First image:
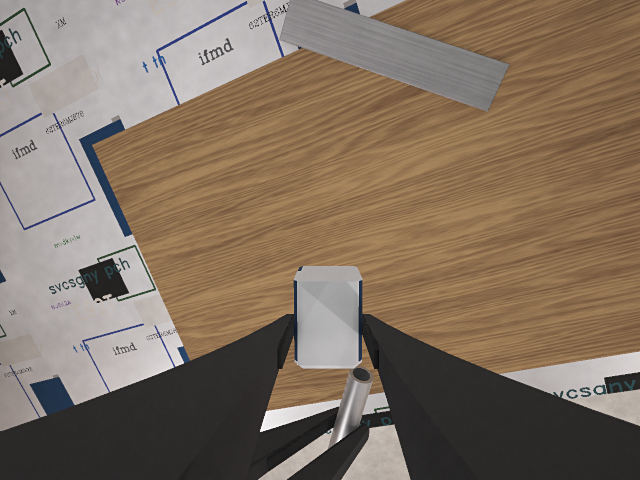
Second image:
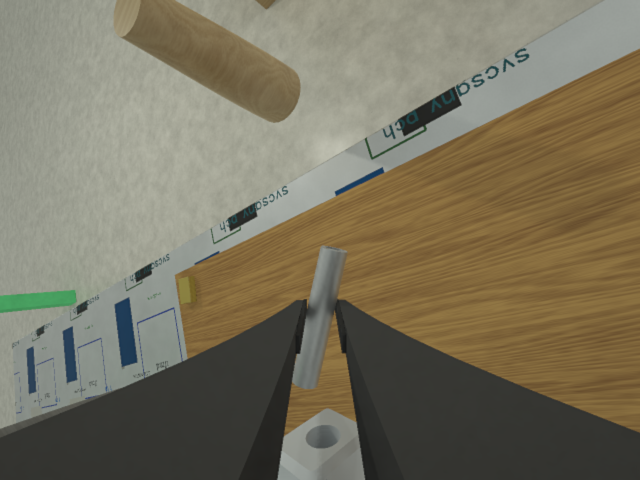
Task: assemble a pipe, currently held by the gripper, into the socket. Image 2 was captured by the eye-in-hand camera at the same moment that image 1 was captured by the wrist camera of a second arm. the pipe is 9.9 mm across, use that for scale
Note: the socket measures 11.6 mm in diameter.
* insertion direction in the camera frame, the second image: [0.09, 0.99, 0.08]
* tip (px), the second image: (304, 381)
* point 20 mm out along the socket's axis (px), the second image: (317, 377)
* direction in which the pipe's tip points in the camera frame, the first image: [0.20, -0.93, -0.31]
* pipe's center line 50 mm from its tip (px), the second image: (334, 249)
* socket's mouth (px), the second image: (323, 436)
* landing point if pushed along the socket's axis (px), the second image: (307, 411)
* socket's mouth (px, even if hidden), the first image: (325, 352)

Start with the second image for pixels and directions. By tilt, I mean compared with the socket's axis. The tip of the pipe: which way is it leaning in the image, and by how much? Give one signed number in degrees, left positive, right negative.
17.5°

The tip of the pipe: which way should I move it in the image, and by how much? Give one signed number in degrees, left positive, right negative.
-17.5°
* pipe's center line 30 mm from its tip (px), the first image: (344, 430)
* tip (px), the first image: (361, 374)

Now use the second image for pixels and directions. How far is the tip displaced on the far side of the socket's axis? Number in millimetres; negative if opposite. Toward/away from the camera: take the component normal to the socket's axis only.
14.6
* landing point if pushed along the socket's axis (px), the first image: (361, 346)
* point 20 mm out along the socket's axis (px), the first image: (325, 402)

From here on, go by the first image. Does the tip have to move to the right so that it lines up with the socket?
no

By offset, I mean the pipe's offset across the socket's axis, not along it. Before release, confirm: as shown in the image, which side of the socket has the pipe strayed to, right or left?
Right
